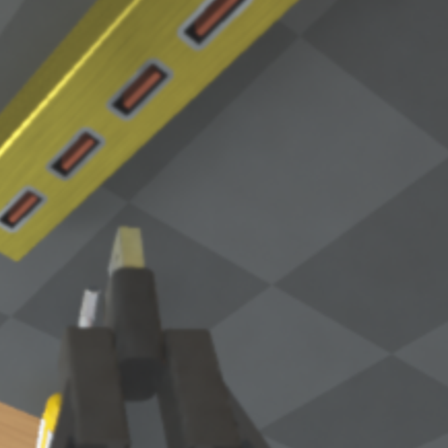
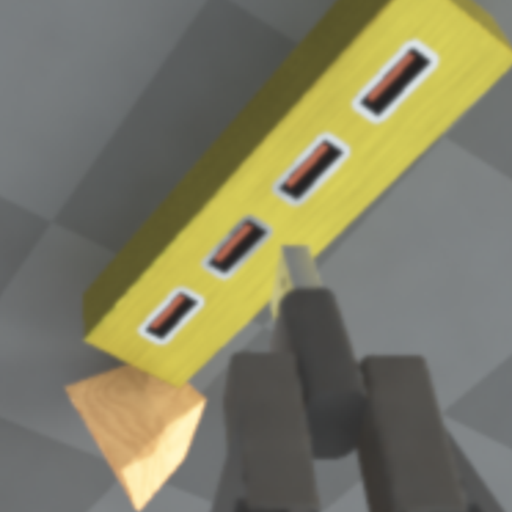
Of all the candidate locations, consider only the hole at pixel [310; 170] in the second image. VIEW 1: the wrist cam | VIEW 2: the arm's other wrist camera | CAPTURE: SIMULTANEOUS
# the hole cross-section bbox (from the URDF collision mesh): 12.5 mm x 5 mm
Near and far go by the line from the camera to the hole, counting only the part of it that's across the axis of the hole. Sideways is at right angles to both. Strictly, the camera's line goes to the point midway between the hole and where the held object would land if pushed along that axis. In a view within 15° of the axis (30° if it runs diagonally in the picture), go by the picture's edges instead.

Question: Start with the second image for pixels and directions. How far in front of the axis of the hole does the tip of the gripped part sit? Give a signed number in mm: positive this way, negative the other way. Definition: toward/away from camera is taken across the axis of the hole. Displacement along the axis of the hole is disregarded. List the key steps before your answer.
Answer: The second image: leading end at (289,274), hole at (310,170)
The first image: leading end at (124,248), hole at (75,154)
Let g be the gap along the axis, d the offset away from the second image's camera, and s the offset to the right in the second image
s ≈ -8.3 mm
In the second image it looks 14.4 mm out along the axis: 0.57 g + 0.82 d + 0.03 s = 14.4
In the first image it looks 20.1 mm out along the axis: 0.59 g - 0.79 d + 0.16 s = 20.1
Solving: g = 31.2 mm, d = -3.8 mm
Final answer: 3.8

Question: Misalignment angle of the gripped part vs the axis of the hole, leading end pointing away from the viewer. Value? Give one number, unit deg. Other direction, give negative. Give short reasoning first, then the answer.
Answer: Leading end at (289,274)
30 mm back along its center line: (324,401)
If it were straight, that would be at (322,404)
The difference has a component of 2.0 px toward the viewer
At about 4.87 px/mm, that's 2.0 / 4.87 = 0.4 mm
Its rear end leans asin(0.4 / 30) = 1° that way, so its leading end points away from the viewer
Final answer: 1

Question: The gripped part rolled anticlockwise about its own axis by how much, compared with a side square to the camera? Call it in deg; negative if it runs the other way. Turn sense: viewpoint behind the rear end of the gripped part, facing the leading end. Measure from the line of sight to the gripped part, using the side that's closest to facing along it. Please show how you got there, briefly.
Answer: Across its leading end, its midline runs from (275,274) to (302,274)
Square to the camera, that would run from (275,278) to (302,270)
So it's rolled about 21° clockwise
Final answer: -21

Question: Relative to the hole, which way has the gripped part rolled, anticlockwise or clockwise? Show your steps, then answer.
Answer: Across its leading end, its midline runs from (275,274) to (302,274)
Matched to the hole, that would run from (278,268) to (299,280)
So it's rolled about 34° anticlockwise
Final answer: anticlockwise
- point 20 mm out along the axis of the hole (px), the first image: (78,210)
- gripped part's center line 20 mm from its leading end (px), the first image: (130,319)
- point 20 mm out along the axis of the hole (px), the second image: (331,234)
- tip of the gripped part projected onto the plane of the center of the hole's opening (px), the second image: (261,169)
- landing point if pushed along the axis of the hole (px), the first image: (113,157)

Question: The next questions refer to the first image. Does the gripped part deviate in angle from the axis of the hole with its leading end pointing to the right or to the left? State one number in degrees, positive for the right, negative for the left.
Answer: 1

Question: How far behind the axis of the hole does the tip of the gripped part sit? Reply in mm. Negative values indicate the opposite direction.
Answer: 2.3

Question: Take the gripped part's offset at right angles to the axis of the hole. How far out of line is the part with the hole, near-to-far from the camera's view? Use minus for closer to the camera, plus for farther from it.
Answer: +2.3 mm
